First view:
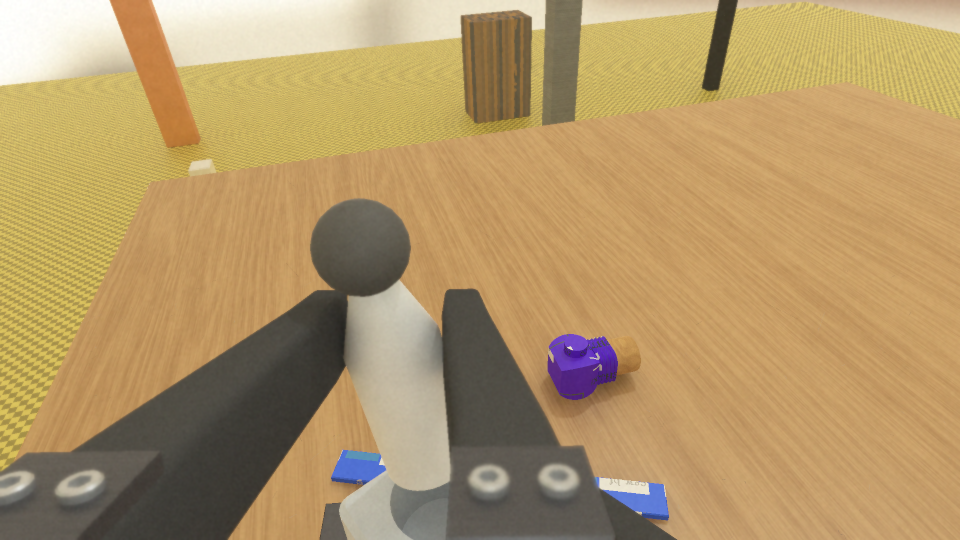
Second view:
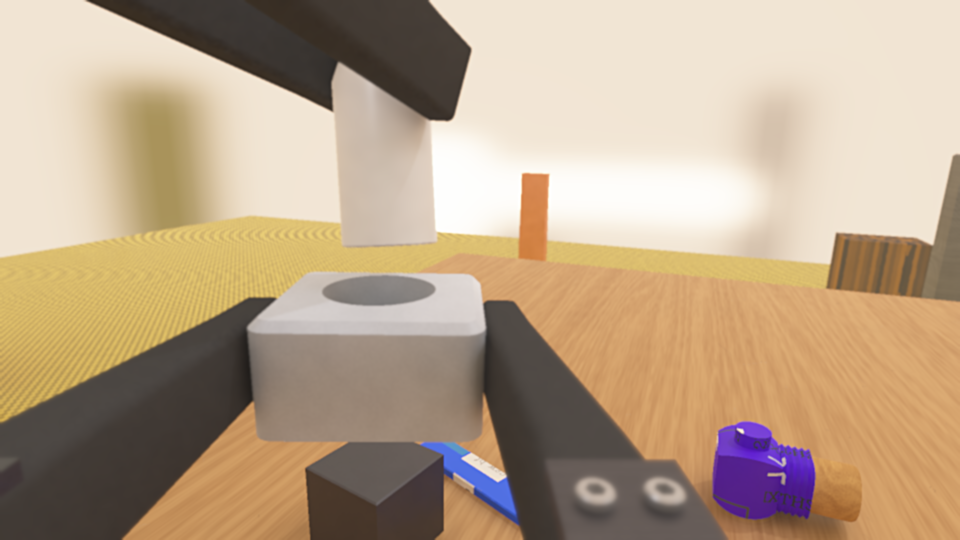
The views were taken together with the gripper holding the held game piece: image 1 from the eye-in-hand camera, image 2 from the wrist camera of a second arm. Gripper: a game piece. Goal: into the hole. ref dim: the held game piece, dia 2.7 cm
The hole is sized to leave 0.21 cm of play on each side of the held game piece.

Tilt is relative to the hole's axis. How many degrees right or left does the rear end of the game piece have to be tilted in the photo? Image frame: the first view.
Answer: 7° right.

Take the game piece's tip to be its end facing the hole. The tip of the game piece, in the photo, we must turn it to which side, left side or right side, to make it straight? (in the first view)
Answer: left

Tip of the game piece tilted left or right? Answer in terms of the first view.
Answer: Right

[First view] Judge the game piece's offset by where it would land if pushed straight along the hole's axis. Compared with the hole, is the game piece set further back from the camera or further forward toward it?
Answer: Further back

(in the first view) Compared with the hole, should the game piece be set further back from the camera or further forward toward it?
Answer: Further forward

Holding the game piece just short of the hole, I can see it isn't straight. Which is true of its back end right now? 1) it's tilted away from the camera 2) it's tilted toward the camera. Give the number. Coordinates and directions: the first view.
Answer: 1

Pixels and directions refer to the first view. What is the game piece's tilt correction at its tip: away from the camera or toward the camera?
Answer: The tip needs 6° away from the camera.

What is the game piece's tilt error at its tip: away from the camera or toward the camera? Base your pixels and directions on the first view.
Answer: The tip is off by 6° toward the camera.

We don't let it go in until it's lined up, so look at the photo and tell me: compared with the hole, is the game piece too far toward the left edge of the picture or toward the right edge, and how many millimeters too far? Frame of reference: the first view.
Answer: Toward the left edge, 1.8 mm

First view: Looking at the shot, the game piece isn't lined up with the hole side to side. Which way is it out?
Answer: Left

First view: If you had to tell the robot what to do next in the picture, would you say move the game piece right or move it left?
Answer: I'd say move it right.
